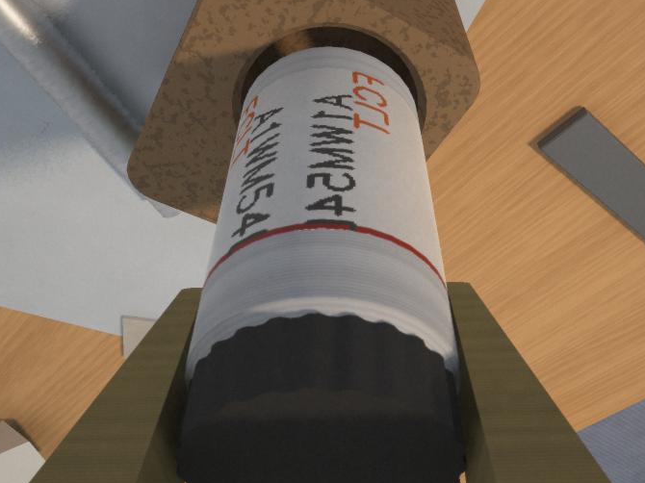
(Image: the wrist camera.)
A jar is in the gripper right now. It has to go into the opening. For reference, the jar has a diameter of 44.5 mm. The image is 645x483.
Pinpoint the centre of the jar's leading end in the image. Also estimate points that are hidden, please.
(329, 123)
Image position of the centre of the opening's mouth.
(329, 113)
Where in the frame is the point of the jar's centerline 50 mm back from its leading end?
(326, 263)
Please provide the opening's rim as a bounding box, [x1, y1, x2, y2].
[239, 30, 418, 182]
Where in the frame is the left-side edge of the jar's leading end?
(250, 120)
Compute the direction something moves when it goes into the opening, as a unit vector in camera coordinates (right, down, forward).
[-0.01, -0.65, 0.76]
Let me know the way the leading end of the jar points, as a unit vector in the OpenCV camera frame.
[-0.01, -0.65, 0.76]
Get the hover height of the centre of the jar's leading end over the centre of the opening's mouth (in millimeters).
4 mm
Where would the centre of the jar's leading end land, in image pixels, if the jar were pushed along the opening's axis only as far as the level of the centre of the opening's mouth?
(330, 115)
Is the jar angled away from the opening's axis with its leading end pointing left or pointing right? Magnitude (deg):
0 deg
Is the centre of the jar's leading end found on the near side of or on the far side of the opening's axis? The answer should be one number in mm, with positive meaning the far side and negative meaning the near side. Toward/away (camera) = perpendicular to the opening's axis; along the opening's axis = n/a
1
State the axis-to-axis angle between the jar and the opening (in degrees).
0 deg
